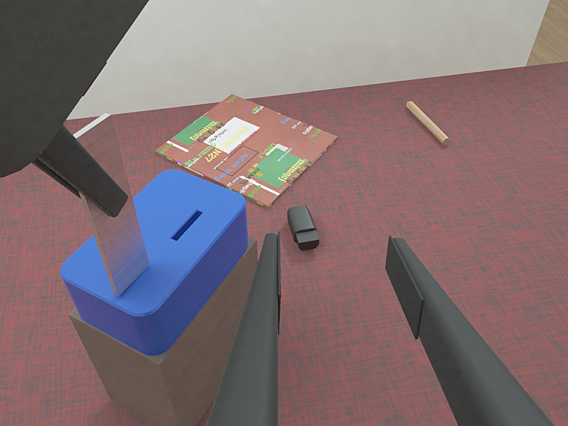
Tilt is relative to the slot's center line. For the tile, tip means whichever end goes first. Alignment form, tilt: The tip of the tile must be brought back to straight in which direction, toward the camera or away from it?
The tip must be brought back 4° away from the camera.
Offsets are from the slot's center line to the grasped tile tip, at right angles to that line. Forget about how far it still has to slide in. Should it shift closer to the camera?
No
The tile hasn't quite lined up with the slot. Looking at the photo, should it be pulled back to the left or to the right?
It should be pulled back to the right.
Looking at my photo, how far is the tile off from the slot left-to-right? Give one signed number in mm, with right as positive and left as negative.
-33.3 mm
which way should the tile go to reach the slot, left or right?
right
